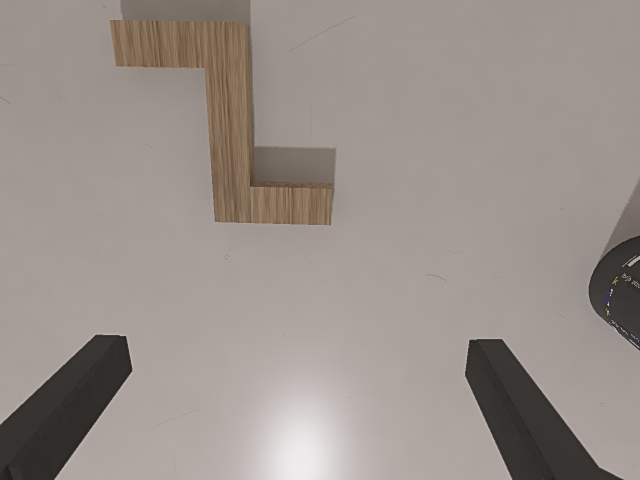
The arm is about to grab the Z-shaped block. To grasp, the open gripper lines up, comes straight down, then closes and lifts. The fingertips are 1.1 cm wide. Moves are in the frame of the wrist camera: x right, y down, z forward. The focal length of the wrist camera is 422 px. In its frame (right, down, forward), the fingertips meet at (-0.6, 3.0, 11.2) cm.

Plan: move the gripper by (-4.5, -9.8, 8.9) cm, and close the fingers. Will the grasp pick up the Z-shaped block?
Yes.

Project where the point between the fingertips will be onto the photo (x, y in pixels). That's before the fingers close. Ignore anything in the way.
(211, 97)

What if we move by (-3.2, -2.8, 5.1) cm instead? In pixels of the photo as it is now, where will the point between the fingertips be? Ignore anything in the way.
(220, 246)

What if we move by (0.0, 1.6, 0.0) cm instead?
(296, 416)
